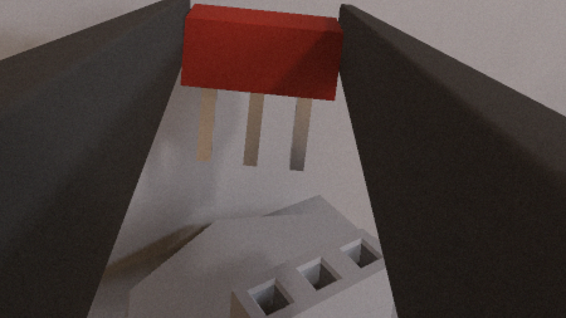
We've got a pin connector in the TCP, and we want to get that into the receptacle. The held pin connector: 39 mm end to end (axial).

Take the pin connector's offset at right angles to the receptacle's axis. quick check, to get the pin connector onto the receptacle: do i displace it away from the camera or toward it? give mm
toward the camera, 26.3 mm
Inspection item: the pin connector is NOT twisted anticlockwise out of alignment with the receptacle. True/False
True
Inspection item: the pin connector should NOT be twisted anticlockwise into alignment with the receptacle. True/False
False
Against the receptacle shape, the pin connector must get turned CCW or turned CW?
CCW
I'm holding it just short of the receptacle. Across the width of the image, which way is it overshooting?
To the left.
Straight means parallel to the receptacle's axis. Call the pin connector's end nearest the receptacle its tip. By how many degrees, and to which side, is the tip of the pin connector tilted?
2° to the left
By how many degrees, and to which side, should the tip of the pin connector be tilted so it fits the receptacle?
2° to the right
